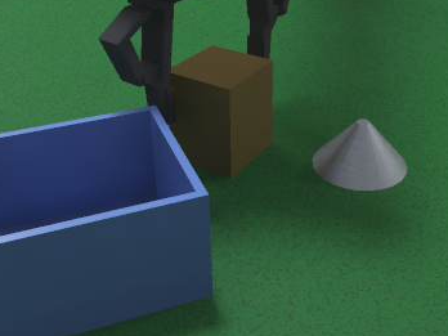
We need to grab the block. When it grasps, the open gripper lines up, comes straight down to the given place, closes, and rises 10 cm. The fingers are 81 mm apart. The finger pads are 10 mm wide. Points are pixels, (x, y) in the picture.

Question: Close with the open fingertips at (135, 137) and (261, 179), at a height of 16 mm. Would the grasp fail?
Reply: Yes.
